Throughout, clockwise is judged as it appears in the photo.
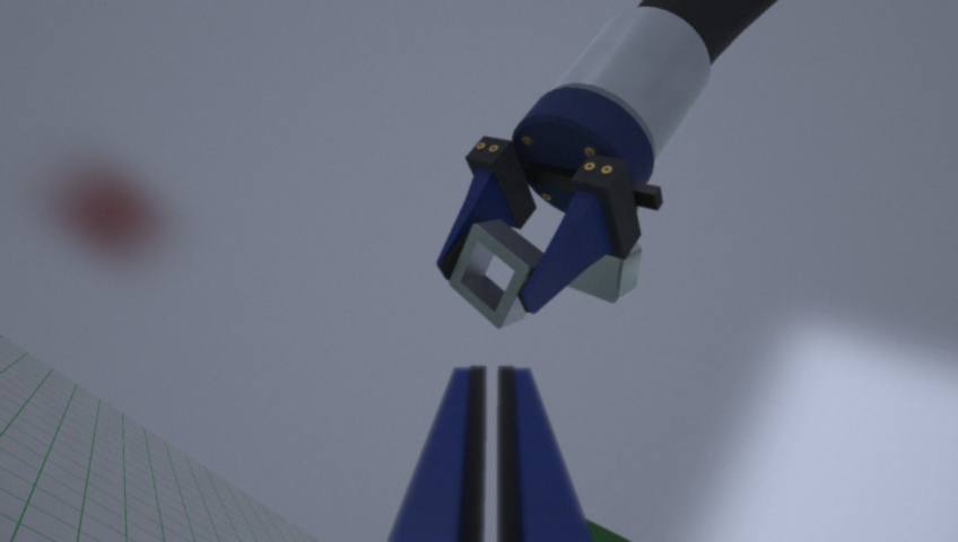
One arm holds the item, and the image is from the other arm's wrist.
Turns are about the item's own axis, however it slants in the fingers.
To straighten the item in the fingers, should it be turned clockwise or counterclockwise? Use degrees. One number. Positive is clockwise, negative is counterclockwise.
-20
